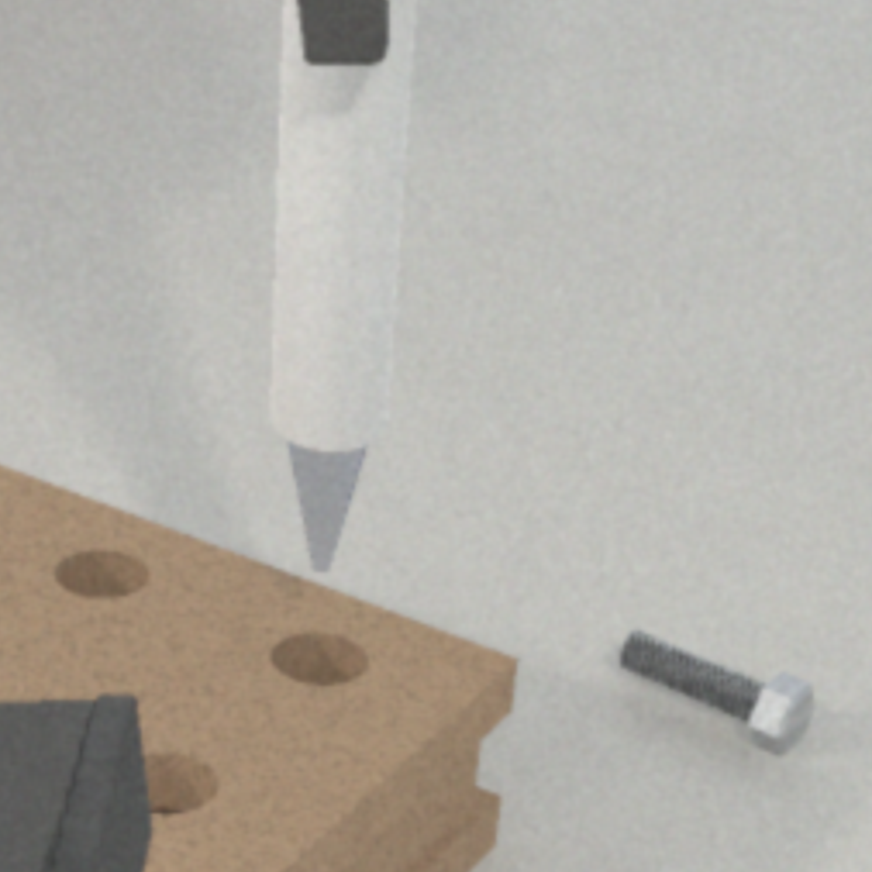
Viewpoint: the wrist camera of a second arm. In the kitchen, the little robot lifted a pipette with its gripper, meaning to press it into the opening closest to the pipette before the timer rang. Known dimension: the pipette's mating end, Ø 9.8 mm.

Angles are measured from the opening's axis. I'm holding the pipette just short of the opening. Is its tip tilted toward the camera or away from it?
Away from the camera.
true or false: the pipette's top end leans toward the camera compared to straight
true
